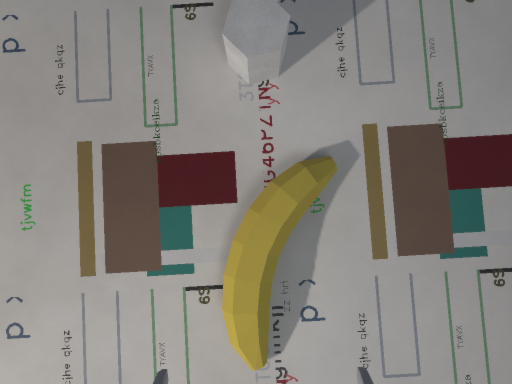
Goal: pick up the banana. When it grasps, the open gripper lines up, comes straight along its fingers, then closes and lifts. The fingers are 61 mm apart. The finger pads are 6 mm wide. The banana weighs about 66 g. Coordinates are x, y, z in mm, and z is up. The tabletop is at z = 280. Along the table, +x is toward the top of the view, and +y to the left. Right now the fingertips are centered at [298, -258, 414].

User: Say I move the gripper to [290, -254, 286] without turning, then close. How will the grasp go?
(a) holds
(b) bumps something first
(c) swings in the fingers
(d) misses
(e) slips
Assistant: a
